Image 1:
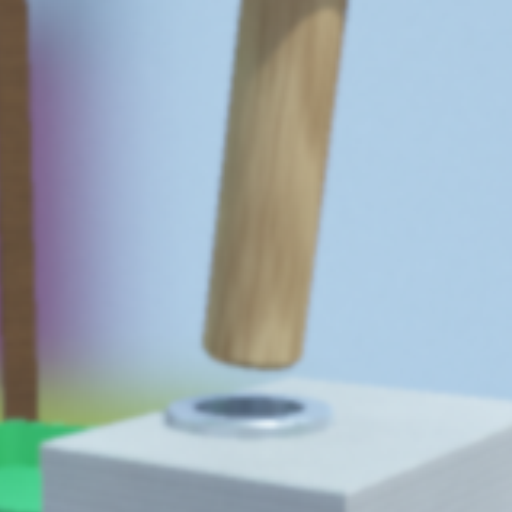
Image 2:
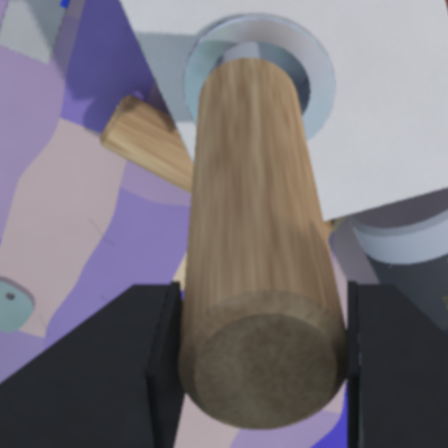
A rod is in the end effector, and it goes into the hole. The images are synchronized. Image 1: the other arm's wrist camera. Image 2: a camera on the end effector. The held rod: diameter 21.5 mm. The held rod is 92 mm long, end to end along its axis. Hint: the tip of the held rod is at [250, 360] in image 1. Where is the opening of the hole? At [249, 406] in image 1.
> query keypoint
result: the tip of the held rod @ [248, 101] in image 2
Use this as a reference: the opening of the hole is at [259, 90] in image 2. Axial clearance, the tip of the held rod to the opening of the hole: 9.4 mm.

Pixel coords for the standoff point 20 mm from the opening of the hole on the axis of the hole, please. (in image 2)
[251, 129]
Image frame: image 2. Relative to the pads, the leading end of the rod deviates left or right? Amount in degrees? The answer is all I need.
7 degrees left
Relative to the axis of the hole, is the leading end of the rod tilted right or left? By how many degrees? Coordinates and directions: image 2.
6 degrees left
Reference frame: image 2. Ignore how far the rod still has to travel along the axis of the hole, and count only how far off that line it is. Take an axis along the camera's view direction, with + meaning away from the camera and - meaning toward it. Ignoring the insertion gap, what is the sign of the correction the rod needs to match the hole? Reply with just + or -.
+
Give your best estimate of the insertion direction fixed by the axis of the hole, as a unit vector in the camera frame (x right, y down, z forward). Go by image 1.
[0.01, 0.99, 0.17]
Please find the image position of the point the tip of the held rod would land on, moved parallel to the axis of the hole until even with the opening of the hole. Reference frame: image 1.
[250, 405]
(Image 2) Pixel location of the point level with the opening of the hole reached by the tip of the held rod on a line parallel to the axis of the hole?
[252, 83]
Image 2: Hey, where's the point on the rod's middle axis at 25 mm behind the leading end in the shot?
[251, 148]
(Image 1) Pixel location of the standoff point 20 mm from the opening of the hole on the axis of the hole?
[249, 312]
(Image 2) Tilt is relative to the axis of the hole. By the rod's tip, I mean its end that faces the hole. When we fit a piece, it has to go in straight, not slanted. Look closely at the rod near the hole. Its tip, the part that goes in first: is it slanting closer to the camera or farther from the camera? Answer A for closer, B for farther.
B
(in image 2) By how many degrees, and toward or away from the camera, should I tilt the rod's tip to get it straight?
5 degrees, toward the camera.
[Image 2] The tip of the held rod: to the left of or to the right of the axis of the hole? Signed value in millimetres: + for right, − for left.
-2
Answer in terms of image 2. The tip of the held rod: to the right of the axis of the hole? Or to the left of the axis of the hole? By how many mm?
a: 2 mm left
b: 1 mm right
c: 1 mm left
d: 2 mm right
a
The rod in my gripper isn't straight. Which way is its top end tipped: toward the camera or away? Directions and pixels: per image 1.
Toward the camera.
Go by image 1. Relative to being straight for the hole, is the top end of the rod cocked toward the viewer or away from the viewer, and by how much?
Toward the viewer, 3°
